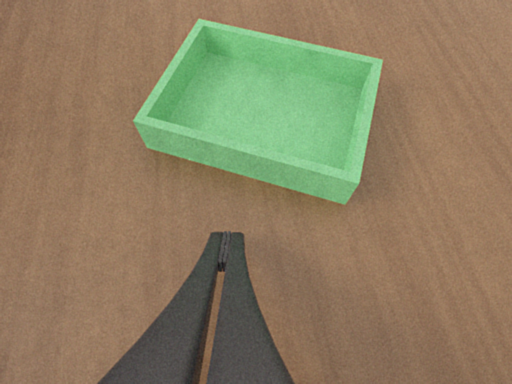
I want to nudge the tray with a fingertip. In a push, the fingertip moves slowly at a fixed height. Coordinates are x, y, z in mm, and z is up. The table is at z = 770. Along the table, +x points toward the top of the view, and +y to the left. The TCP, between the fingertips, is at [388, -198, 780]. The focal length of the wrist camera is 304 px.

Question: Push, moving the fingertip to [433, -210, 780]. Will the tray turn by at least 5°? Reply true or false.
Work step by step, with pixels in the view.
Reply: The push goes from [227, 235] to [257, 138].
In the view, it goes mostly up.
The center of mass is at [265, 108]. Projected to the push's height, it's at [265, 102].
The push's line passes through the center of mass.
Pushing up, through the center of mass, slides it with almost no turn.
Answer: false

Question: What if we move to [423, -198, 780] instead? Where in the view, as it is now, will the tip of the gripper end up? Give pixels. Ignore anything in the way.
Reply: [231, 156]
